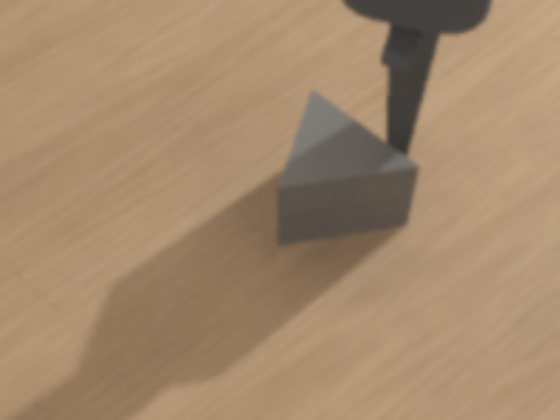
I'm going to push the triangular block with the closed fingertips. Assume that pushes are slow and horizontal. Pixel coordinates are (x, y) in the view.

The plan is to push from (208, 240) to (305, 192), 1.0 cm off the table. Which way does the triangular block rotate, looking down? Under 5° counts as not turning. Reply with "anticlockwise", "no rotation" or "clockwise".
no rotation
